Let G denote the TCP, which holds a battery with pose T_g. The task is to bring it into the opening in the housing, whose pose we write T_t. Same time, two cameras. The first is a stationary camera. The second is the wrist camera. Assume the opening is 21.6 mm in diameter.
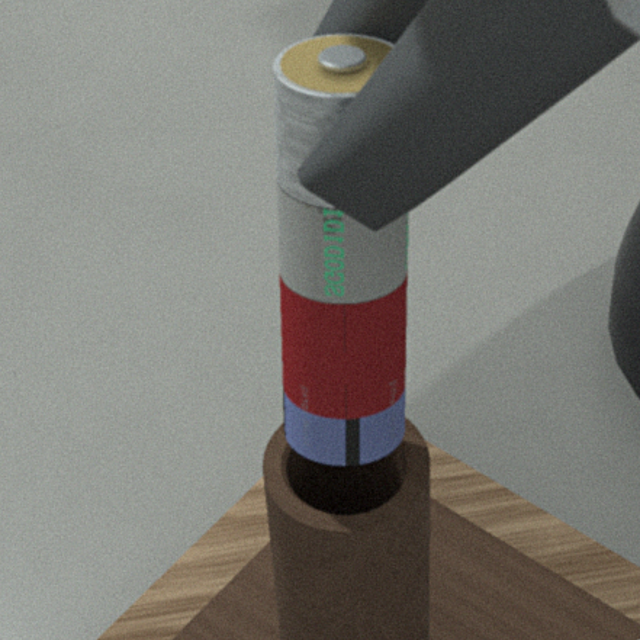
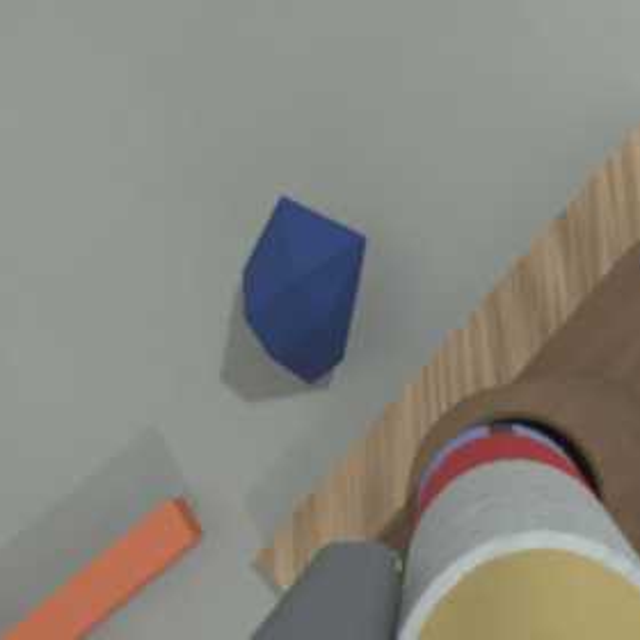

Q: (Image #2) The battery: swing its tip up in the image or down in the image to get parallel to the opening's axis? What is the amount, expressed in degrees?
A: 2.7° down
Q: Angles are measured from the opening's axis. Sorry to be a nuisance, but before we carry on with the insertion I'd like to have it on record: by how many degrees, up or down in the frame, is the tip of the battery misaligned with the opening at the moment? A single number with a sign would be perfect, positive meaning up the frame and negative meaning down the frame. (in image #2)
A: +2.7°
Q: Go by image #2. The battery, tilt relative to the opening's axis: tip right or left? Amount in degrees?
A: 13.6° left
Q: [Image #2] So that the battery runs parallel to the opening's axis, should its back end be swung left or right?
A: left
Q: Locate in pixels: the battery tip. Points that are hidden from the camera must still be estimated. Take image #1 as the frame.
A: (344, 429)
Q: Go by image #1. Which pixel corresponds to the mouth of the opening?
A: (346, 463)
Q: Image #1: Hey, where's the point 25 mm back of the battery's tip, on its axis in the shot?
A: (343, 309)
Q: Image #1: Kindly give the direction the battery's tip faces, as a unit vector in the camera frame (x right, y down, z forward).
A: [0.00, 0.80, 0.60]
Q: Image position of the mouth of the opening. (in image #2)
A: (517, 506)
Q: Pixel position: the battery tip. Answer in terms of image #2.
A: (502, 515)
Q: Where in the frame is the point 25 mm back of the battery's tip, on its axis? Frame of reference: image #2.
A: (512, 559)
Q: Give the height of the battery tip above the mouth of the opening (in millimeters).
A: 10
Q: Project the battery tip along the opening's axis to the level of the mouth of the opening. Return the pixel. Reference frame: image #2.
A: (516, 506)
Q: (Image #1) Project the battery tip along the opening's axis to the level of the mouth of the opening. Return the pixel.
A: (346, 463)
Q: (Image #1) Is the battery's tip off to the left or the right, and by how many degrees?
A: The left, 1.9°
